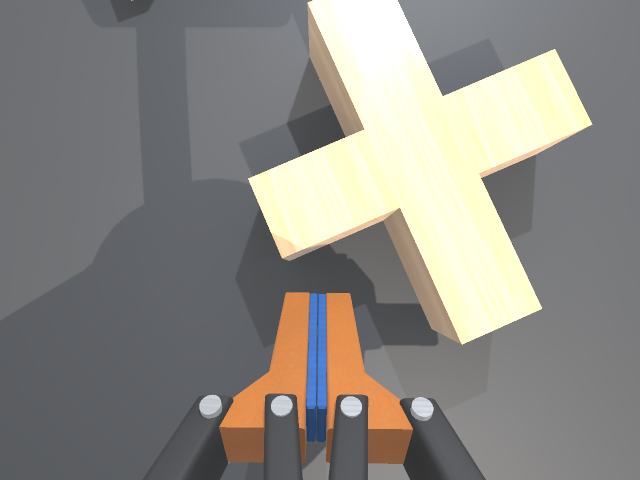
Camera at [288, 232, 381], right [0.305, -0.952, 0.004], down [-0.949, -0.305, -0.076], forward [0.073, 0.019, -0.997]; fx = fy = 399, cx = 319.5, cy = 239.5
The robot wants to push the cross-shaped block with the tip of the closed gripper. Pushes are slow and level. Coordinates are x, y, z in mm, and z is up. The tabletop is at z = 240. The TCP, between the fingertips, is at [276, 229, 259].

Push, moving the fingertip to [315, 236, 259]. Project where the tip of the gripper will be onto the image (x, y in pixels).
[332, 181]

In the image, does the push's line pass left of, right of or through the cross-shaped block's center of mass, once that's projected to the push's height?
Left of it

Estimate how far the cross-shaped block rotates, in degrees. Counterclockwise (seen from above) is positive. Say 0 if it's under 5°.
-21

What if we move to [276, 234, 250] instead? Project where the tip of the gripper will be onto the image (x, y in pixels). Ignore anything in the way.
[302, 303]

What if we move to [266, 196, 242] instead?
[400, 361]
